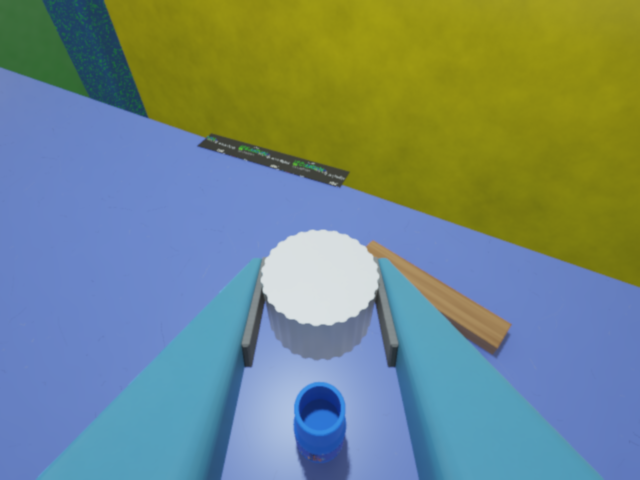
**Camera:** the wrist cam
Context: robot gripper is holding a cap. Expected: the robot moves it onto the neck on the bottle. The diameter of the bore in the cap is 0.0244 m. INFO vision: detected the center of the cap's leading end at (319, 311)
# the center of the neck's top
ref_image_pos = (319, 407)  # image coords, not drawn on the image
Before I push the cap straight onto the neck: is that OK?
Yes. It's lined up and straight, so guide it straight on.

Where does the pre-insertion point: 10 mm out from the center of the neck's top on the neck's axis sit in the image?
(319, 399)

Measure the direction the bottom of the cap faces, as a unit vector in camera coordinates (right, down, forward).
[0.00, 0.66, 0.75]

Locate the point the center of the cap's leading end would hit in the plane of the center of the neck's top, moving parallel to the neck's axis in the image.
(320, 407)
